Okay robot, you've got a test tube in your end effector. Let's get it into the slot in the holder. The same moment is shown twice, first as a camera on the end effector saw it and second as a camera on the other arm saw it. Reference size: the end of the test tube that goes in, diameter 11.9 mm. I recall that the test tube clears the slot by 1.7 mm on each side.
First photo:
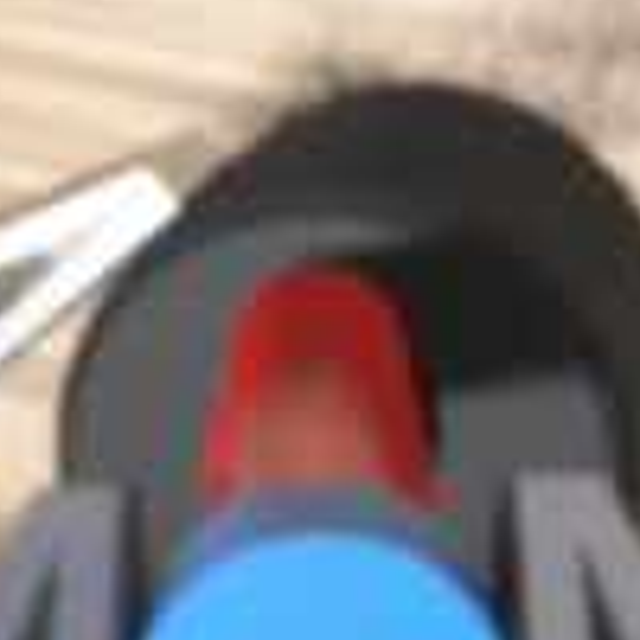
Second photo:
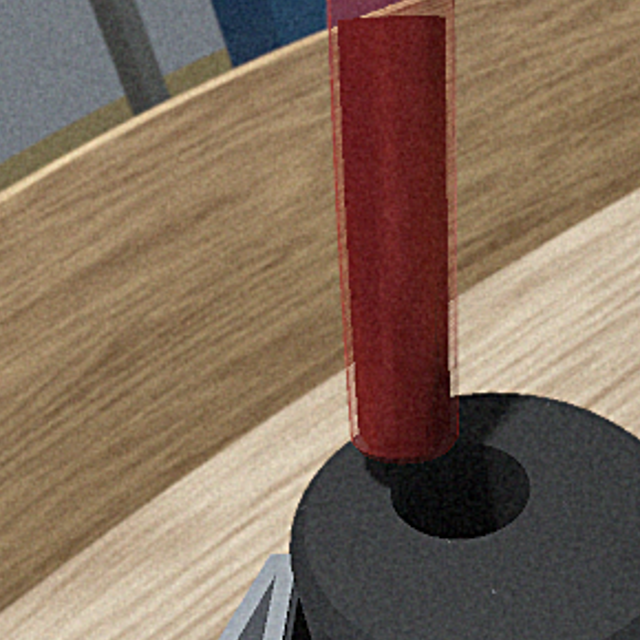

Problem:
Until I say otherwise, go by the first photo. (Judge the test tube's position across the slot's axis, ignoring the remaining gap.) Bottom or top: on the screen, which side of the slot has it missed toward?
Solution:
top
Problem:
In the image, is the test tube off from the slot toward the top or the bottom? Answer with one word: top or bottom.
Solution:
top
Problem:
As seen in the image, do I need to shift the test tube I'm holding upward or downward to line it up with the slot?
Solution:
downward
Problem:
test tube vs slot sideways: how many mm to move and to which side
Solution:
1 mm, right
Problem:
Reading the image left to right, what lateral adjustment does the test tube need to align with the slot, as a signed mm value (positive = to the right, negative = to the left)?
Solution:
+1 mm
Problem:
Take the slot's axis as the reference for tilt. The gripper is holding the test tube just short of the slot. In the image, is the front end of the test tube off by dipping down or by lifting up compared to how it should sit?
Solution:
down
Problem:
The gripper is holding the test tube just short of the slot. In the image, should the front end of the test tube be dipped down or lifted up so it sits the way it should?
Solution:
up
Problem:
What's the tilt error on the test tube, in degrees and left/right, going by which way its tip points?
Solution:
12.0° left
